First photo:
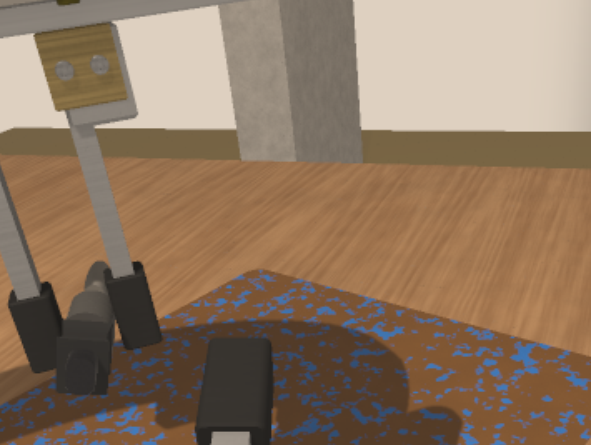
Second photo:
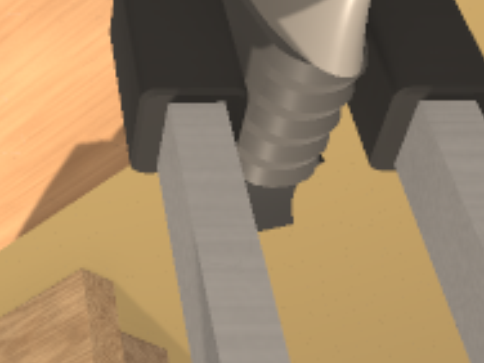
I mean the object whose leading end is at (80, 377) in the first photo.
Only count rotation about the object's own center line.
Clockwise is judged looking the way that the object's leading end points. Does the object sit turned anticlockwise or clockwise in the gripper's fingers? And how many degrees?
Anticlockwise, 17°

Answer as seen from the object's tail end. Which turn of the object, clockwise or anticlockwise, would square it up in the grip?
Clockwise
